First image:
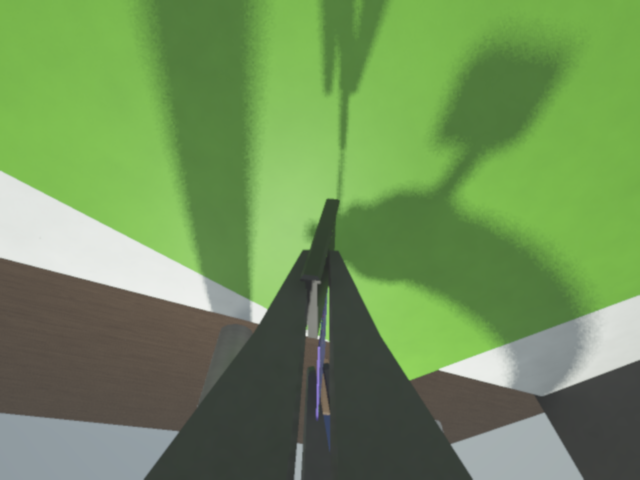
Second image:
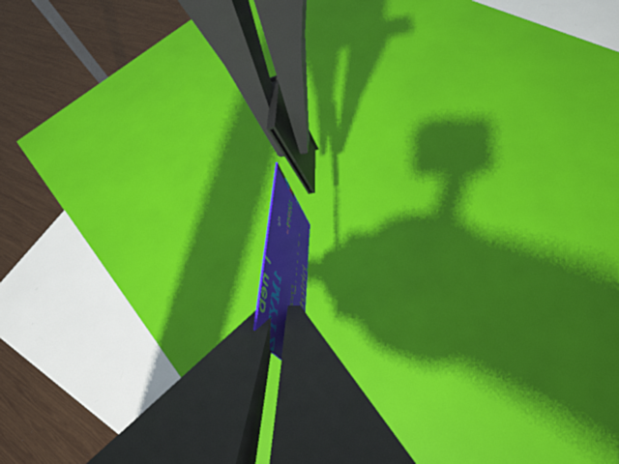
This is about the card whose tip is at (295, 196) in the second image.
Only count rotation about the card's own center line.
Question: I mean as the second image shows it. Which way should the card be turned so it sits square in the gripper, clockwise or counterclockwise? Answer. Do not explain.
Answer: clockwise

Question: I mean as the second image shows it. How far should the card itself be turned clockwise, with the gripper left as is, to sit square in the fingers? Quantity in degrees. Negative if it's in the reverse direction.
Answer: 19

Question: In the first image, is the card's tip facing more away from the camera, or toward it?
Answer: toward

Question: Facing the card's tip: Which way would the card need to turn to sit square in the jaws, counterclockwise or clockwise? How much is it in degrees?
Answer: 19 degrees counterclockwise
